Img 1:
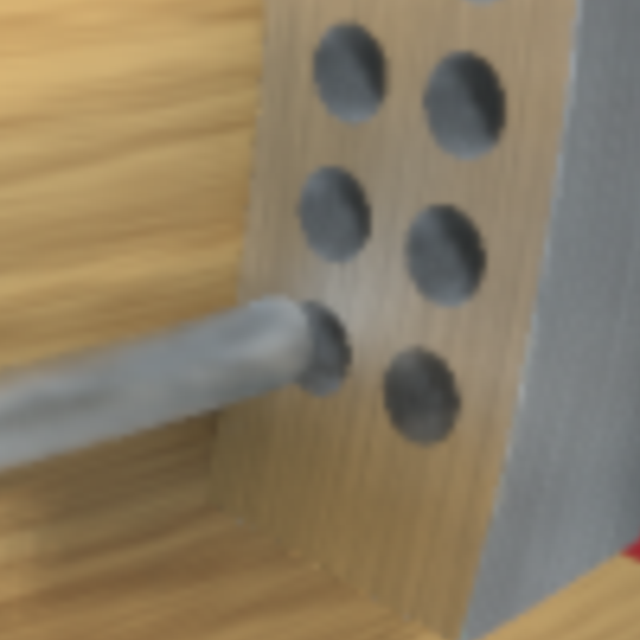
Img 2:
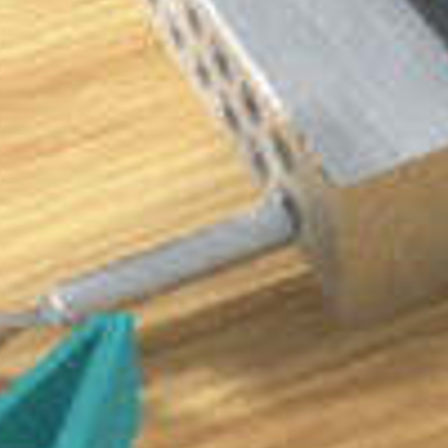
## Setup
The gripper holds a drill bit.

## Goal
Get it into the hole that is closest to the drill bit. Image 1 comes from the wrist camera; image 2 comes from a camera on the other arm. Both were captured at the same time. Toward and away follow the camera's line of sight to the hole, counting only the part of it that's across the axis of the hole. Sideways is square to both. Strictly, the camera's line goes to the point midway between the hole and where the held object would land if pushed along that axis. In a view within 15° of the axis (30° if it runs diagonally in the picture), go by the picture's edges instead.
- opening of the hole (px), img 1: (315, 349)
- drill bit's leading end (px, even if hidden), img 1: (285, 339)
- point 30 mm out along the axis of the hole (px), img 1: (12, 452)
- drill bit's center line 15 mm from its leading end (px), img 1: (145, 380)
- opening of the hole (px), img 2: (289, 205)
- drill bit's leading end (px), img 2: (290, 221)
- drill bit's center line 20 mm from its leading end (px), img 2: (161, 269)
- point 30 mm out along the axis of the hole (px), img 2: (94, 283)
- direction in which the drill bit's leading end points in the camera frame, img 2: [0.91, -0.35, 0.24]
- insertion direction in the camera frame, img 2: [0.89, -0.36, 0.26]
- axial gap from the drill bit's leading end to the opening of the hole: 0 mm
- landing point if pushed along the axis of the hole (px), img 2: (291, 220)
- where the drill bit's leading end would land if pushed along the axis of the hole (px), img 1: (287, 338)
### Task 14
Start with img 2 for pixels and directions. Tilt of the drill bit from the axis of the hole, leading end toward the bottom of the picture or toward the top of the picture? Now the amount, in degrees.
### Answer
1° down
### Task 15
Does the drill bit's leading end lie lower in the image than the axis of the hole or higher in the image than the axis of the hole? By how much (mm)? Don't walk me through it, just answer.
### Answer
2 mm lower
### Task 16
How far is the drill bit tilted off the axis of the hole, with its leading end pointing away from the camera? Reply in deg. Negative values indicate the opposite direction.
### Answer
-2
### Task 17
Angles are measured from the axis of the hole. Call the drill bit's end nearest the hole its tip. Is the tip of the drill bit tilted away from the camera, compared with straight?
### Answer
No
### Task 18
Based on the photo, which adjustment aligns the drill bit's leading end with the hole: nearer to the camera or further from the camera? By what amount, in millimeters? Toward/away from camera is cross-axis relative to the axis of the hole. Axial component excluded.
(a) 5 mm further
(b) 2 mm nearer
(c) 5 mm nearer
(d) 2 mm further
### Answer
b
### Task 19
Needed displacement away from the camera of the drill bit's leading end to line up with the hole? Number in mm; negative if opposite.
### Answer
-2
